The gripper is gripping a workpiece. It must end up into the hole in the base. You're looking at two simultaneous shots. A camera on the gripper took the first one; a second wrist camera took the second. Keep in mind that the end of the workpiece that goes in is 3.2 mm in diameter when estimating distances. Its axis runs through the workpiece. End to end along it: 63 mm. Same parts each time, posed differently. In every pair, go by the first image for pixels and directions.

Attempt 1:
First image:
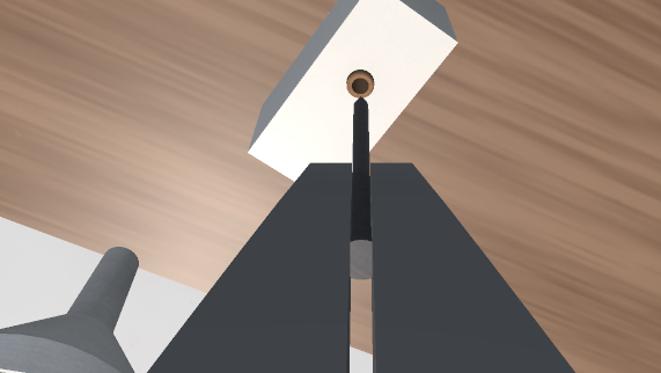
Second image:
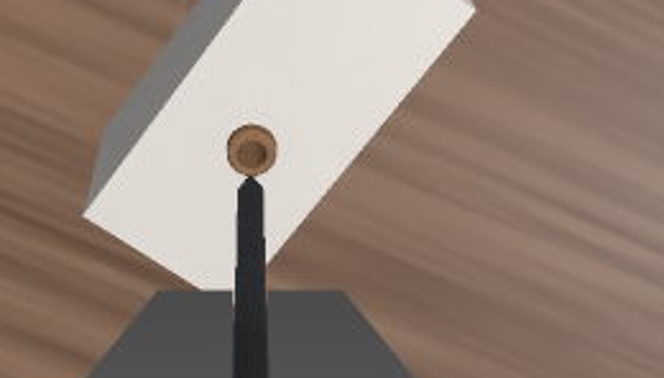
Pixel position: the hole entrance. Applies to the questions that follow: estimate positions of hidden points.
x=360, y=86

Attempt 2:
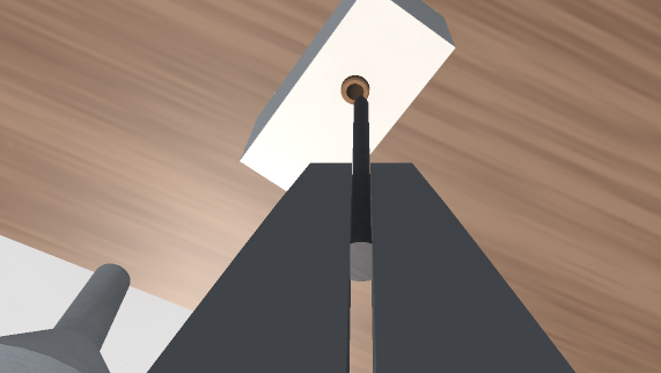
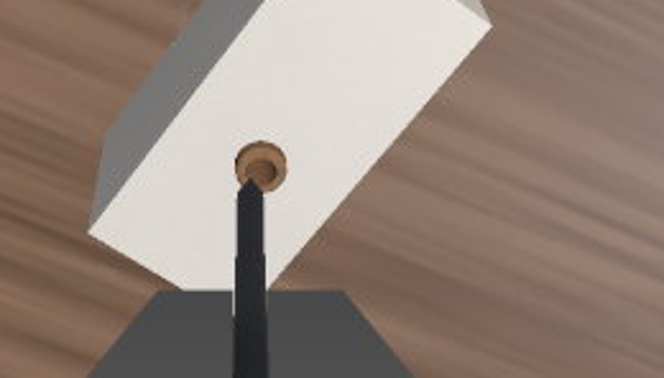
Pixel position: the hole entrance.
x=355, y=91
